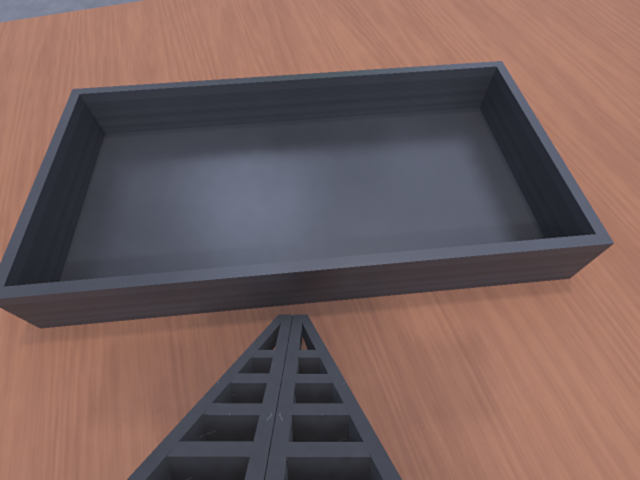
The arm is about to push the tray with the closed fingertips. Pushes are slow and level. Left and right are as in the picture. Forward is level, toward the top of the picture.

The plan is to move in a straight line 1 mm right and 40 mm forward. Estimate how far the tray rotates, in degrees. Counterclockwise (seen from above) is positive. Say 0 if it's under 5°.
0

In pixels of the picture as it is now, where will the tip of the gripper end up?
(299, 222)

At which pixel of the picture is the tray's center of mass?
(302, 185)
